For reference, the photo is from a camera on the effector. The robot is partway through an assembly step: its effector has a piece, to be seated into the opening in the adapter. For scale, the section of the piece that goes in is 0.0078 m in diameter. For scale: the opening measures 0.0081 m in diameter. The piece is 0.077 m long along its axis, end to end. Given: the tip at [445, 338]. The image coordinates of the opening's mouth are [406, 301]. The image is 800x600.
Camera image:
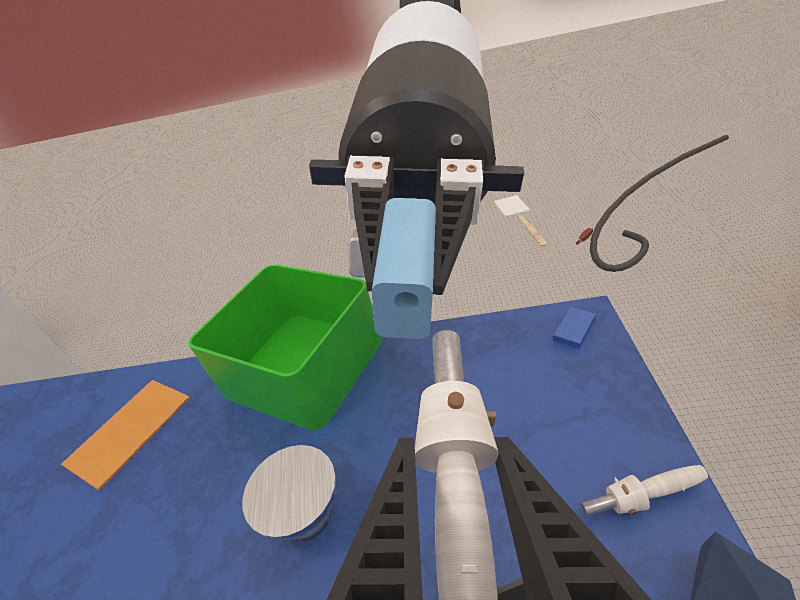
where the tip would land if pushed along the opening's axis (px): [446, 296]
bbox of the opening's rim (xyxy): [393, 292, 419, 309]
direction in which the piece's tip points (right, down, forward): [0.00, -0.75, 0.66]
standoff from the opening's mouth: 0.0164 m
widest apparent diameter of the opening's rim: 26 px
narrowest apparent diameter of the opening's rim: 17 px

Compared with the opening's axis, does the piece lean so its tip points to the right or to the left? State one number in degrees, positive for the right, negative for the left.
-5

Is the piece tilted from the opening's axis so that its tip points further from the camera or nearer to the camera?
nearer

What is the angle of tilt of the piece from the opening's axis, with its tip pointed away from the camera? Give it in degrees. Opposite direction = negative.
-2

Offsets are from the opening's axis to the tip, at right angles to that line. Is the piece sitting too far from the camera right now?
No
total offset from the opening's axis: 0.0127 m
